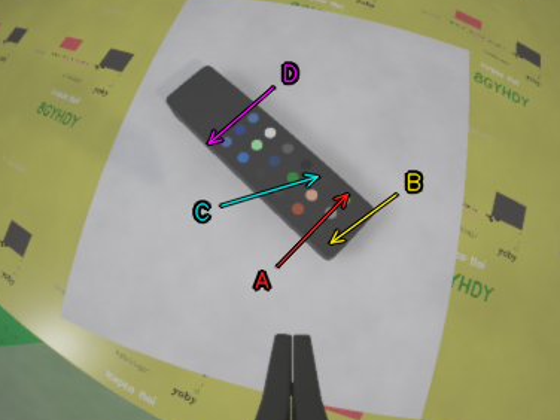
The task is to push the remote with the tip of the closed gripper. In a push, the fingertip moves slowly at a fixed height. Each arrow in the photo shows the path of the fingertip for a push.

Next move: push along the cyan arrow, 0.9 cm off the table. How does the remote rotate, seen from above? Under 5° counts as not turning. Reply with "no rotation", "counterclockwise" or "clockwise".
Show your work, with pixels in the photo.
The push goes from (221, 205) to (317, 176).
In the photo, it goes mostly right.
The center of mass is at (262, 154).
The push's line passes below the center of mass.
Pushing right, below the center of mass, turns it counterclockwise.
Answer: counterclockwise
